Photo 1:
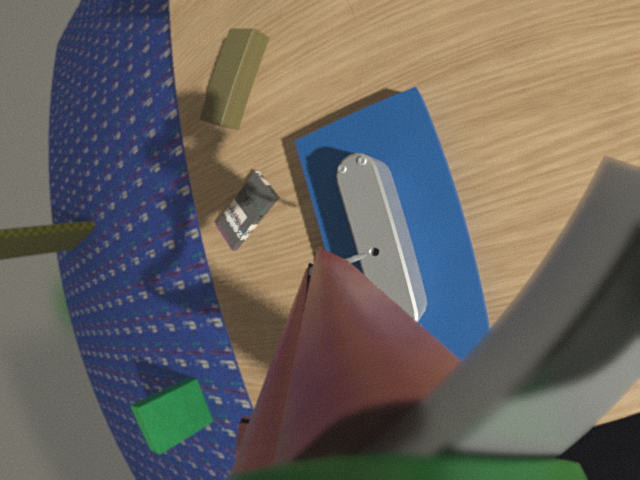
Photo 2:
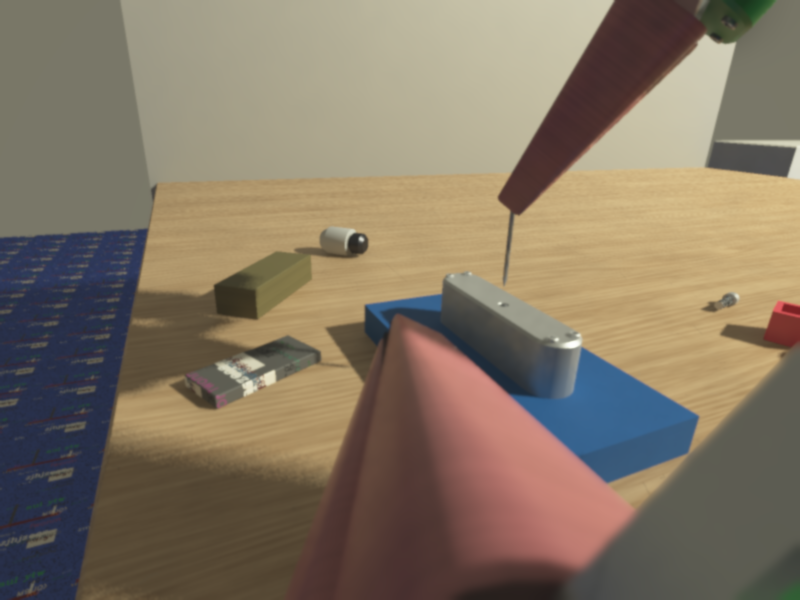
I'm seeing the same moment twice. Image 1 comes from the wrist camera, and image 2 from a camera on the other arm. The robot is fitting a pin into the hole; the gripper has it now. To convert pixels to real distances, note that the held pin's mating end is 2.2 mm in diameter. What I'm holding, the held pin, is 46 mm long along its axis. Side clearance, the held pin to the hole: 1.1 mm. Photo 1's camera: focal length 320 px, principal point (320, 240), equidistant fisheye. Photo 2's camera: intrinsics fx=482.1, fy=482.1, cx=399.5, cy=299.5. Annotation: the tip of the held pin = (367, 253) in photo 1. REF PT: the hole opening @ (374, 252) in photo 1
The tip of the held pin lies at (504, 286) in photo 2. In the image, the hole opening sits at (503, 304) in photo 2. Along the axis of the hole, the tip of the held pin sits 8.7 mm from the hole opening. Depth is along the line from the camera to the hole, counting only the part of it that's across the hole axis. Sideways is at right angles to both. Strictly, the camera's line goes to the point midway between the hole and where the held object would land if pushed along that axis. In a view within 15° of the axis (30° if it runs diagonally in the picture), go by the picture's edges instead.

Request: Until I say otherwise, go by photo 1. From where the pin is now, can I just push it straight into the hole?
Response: Yes. It's lined up and straight, so guide it straight in.
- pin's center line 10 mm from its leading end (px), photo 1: (358, 257)
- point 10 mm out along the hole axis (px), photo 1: (367, 255)
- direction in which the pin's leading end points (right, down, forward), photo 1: [0.49, -0.10, 0.87]
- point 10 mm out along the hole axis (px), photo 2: (505, 284)
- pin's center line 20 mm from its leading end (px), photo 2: (509, 243)
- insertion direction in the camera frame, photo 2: [-0.03, 0.93, 0.37]
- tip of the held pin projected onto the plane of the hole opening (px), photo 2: (502, 304)
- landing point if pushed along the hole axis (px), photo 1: (373, 251)
